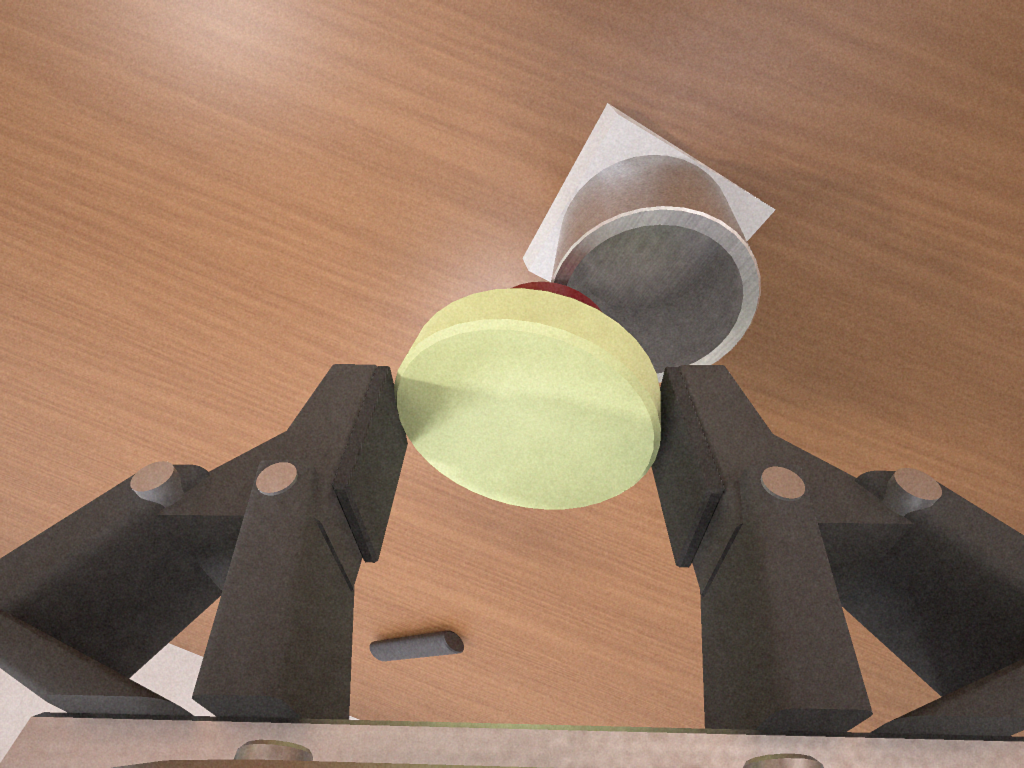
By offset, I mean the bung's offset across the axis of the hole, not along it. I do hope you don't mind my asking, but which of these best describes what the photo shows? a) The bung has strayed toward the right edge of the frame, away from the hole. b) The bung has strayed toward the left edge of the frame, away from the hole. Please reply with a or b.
b

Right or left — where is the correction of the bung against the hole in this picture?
Right

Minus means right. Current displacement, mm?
20.0 mm

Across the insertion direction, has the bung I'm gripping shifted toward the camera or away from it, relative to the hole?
It has shifted away from the camera.

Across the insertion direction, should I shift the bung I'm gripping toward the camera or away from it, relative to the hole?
I should shift it toward the camera.

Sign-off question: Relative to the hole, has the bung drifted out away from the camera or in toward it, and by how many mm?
Out away from the camera, 6.7 mm

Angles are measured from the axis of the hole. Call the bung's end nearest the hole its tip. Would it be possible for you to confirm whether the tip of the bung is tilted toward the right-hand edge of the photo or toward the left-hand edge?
It is tilted toward the right-hand edge.
